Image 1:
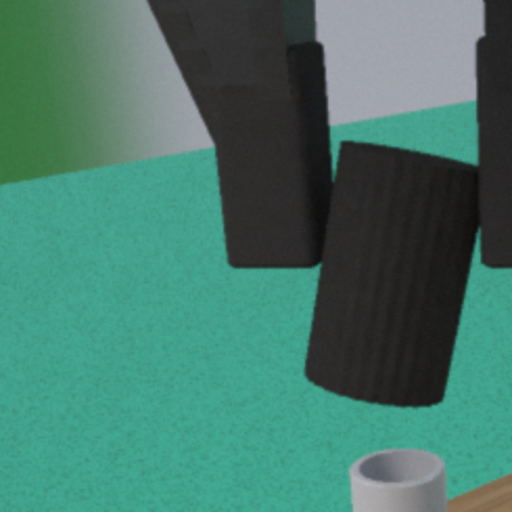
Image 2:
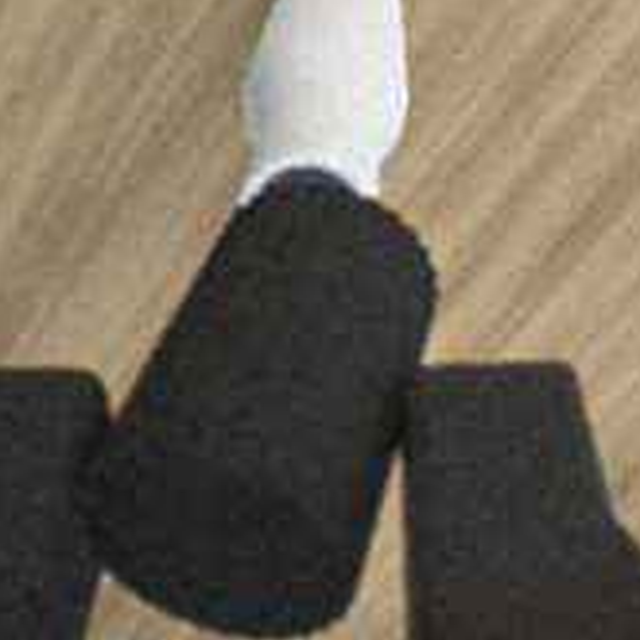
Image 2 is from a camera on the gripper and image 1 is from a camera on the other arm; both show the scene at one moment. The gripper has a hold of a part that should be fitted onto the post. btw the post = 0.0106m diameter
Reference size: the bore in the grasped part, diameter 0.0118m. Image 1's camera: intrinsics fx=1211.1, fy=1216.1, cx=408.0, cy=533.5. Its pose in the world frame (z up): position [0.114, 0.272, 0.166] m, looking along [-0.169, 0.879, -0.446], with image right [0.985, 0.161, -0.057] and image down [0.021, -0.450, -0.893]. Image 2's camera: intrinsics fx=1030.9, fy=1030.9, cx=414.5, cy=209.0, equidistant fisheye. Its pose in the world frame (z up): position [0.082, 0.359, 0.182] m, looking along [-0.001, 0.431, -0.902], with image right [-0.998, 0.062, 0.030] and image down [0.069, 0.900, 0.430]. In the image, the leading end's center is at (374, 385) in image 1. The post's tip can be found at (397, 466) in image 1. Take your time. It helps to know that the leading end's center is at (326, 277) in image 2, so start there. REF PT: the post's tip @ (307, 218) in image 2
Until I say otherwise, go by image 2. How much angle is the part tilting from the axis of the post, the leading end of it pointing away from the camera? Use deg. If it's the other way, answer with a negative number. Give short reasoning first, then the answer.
If it were straight, the part would be seen about 29° from end-on
It's seen about 40° from end-on
Its rear end leans 40 - 29 = 11° away from the camera, so its leading end points toward the camera
Final answer: -11
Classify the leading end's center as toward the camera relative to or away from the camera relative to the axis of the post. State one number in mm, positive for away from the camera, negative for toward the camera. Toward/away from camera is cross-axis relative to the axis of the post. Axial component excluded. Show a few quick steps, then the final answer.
Image 2: leading end at (326, 277), post at (307, 218)
Image 1: leading end at (374, 385), post at (397, 466)
Let g be the gap along the axis, d the offset away from image 2's camera, and s the offset to the right in image 2
s ≈ 1.9 mm
In image 2 it looks 3.7 mm out along the axis: 0.44 g + 0.9 d - 0.02 s = 3.7
In image 1 it looks 8.9 mm out along the axis: 0.92 g + 0.36 d + 0.16 s = 8.9
Solving: g = 9.5 mm, d = -0.5 mm
Final answer: -0.5
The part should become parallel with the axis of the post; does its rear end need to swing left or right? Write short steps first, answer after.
Leading end at (326, 277)
20 mm back along its center line: (233, 500)
If it were straight, that would be at (310, 468)
The difference has a component of 73.7 px left
At about 19.17 px/mm, that's 73.7 / 19.17 = 3.8 mm
Its rear end leans asin(3.8 / 20) = 11° that way, so its leading end points right
Final answer: right
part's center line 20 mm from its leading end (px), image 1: (408, 196)
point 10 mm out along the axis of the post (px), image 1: (391, 380)
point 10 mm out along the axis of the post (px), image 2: (297, 283)
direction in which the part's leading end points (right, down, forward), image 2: [0.19, -0.54, 0.82]
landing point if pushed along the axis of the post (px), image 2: (332, 215)
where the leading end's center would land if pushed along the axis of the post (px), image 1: (380, 466)
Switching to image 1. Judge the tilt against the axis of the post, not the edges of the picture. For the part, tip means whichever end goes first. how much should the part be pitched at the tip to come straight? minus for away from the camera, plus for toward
-5°
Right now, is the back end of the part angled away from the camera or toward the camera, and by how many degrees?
Away from the camera, 5 degrees
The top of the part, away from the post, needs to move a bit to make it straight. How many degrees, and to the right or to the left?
14° to the left
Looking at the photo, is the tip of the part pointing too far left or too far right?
It's pointing too far left.
